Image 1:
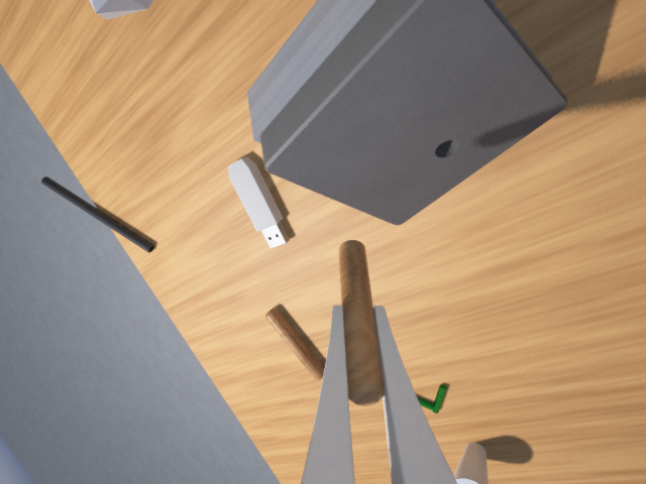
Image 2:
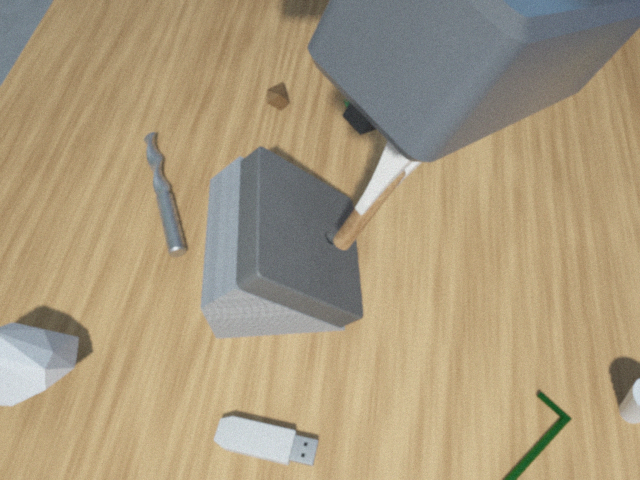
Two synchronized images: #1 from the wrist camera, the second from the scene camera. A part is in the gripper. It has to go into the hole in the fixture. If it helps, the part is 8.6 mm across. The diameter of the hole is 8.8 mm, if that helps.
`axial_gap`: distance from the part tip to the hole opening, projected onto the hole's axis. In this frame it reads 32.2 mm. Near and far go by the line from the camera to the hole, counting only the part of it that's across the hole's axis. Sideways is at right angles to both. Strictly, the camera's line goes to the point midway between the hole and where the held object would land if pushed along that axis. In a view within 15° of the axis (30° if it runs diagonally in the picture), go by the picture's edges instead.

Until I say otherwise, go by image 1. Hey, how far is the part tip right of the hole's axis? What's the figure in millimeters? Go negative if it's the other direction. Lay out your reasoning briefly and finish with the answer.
Leading end at x=351, y=247, hole at x=446, y=149
Gap along the axis ≈ 32.2 mm
Pushed straight in, it lands at x=331, y=174
Its miss has a component of 116.3 px left
Scale that way ≈ 2.78 px/mm
Offset = 116.3 / 2.78 = 41.8 mm
So: -41.8
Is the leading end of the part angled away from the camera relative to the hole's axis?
yes
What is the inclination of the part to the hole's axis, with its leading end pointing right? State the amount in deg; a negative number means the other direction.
3
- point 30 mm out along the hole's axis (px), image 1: x=478, y=213
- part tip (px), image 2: x=340, y=244
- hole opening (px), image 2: x=330, y=237
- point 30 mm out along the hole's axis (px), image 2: x=371, y=214
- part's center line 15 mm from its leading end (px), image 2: x=355, y=224
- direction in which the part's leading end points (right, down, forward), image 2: [-0.42, 0.60, 0.68]
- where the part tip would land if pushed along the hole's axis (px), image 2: x=293, y=270
